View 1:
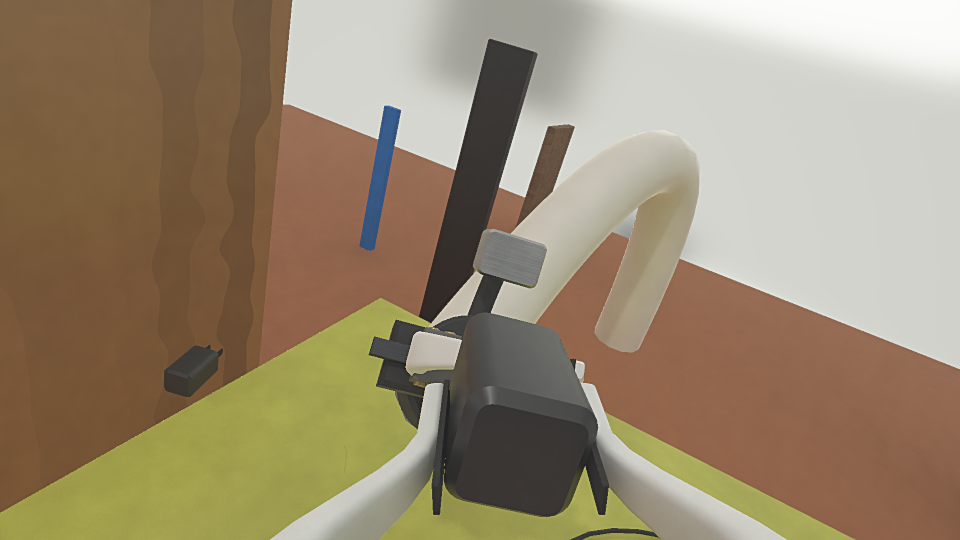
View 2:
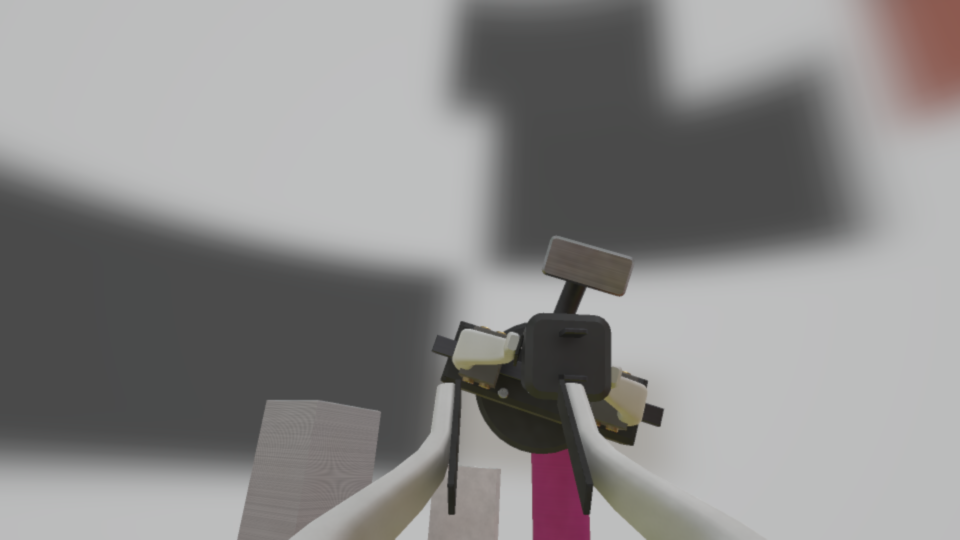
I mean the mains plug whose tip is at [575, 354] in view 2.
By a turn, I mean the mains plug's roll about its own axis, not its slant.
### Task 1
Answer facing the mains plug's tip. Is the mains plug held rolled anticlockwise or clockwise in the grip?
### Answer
Anticlockwise
